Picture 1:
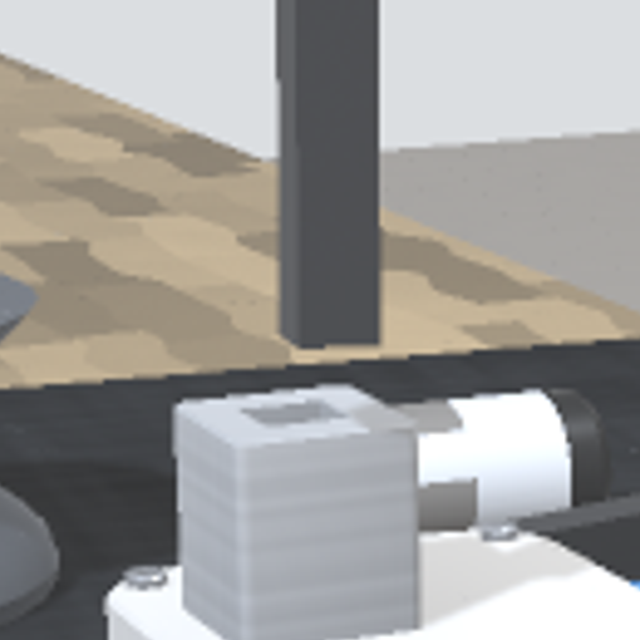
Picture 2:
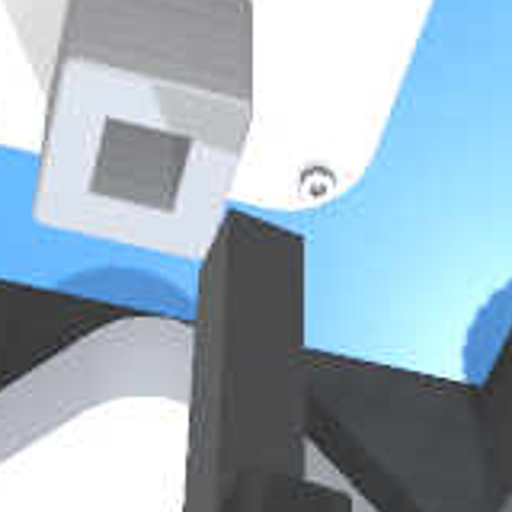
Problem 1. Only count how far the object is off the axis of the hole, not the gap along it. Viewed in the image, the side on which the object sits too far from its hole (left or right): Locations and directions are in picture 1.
Right
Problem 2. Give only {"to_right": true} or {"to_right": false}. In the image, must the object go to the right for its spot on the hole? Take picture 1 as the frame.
{"to_right": false}
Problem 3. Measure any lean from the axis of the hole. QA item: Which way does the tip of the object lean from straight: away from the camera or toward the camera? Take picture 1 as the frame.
The tip leans 2° toward the camera.
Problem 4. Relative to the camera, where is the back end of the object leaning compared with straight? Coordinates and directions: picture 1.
Away from the camera
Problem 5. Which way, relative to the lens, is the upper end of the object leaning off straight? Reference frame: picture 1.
Away from the lens
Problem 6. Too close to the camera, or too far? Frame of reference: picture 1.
Too close.
